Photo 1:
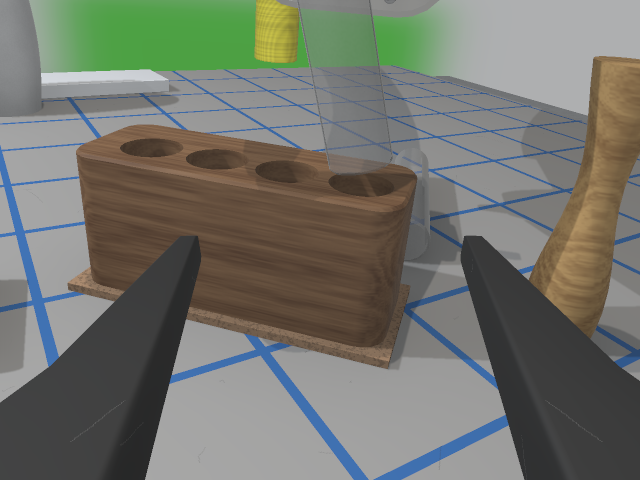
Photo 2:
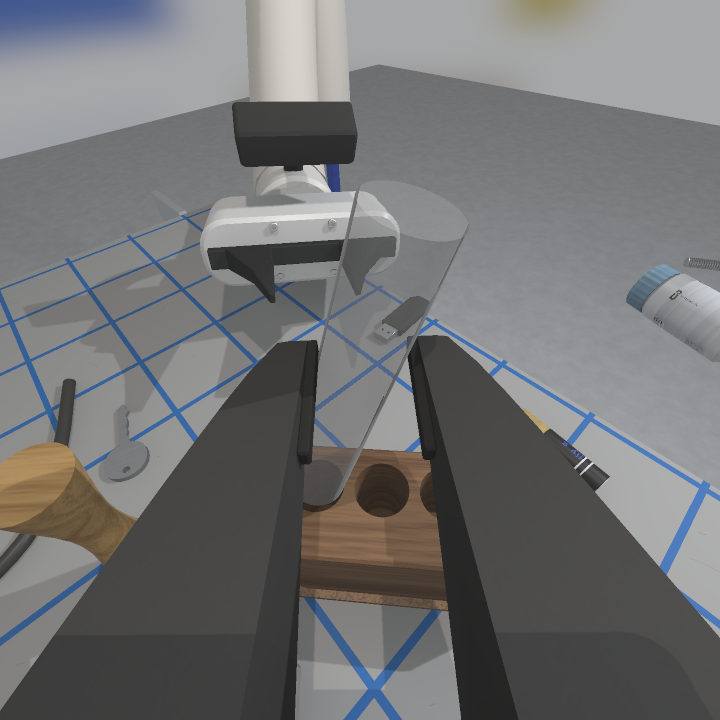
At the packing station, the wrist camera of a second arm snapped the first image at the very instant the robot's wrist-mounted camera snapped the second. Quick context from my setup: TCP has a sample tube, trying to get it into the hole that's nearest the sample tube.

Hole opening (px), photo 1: (361, 184)
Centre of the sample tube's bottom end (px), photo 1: (361, 165)
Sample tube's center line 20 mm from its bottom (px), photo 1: (350, 100)
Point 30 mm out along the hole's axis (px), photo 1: (372, 86)
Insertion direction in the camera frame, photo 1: [-0.08, 0.89, 0.44]
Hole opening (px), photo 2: (317, 484)
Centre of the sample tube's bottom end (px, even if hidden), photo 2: (317, 479)
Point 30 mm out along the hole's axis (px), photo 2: (306, 445)
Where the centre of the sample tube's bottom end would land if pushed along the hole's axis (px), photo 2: (319, 486)
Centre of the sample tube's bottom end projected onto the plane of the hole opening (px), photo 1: (359, 182)

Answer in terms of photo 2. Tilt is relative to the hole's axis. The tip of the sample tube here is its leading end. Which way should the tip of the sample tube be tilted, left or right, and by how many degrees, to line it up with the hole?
Right, 15 degrees

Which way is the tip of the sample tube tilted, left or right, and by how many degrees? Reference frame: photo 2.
Left, 15 degrees

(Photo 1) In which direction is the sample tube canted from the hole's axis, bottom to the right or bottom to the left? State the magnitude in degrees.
15° right
